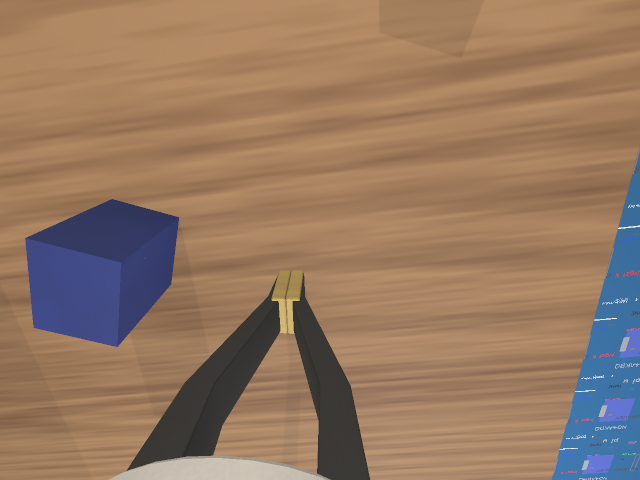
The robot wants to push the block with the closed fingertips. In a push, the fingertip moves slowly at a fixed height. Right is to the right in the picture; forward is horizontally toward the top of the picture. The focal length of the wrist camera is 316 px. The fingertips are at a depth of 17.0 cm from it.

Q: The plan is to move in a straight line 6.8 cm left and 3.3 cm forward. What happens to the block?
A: It slides, and turns counterclockwise by about 30° (seen from above).

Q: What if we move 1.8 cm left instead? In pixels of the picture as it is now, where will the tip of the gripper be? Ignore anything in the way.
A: [258, 286]

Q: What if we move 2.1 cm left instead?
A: [252, 286]

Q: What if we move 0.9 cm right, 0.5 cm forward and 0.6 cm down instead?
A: [309, 272]
